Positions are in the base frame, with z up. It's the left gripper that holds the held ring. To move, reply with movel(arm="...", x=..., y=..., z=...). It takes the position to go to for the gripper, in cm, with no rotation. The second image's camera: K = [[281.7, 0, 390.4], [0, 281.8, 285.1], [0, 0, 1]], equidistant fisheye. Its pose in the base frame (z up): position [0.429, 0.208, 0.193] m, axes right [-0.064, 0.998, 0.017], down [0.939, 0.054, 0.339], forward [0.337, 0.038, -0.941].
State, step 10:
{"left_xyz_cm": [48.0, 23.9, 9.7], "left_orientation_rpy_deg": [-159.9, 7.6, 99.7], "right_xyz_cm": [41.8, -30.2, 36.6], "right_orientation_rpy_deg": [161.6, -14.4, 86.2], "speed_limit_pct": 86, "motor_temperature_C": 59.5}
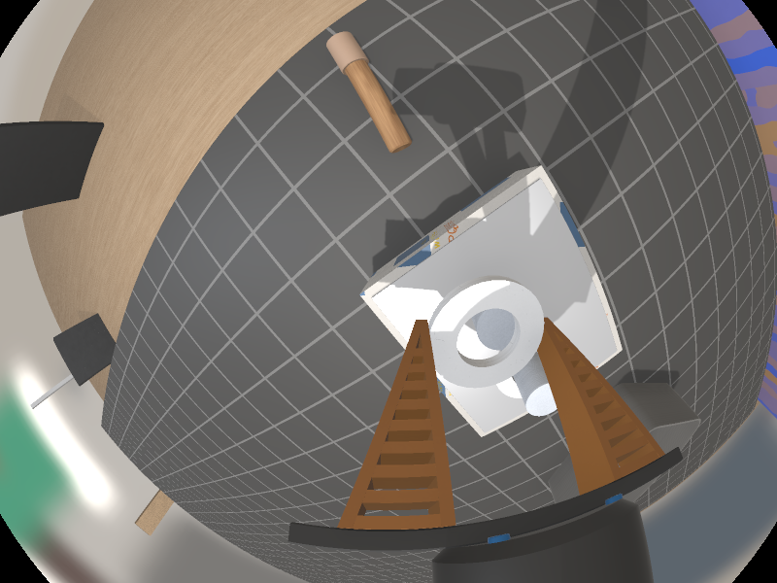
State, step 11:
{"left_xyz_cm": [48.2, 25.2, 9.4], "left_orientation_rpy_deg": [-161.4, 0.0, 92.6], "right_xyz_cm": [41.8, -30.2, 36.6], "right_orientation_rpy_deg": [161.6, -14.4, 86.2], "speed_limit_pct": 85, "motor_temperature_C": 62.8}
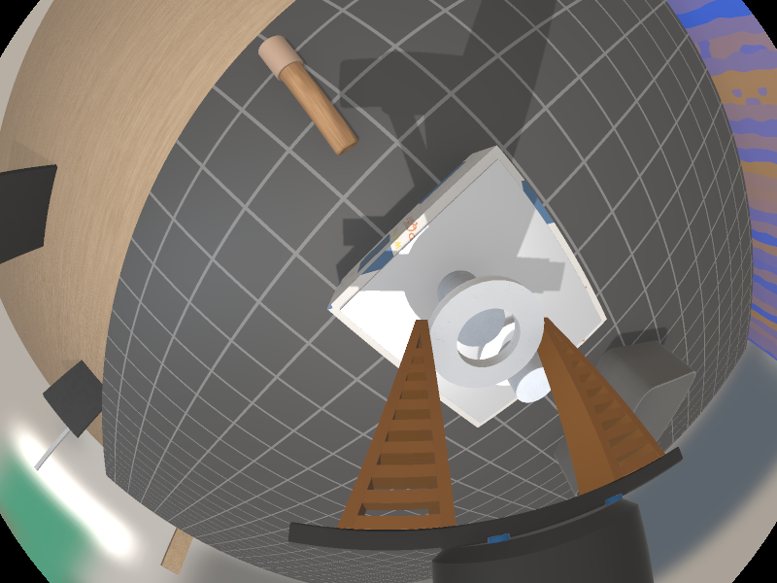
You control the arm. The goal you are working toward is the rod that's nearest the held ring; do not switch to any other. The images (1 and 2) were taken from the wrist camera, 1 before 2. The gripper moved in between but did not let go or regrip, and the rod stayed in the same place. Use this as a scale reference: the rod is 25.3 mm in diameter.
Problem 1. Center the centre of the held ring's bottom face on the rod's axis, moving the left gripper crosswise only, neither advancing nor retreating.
movel(arm="left", x=48.2, y=25.2, z=9.4)
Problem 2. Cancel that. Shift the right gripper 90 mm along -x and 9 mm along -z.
movel(arm="right", x=32.8, y=-30.2, z=35.7)
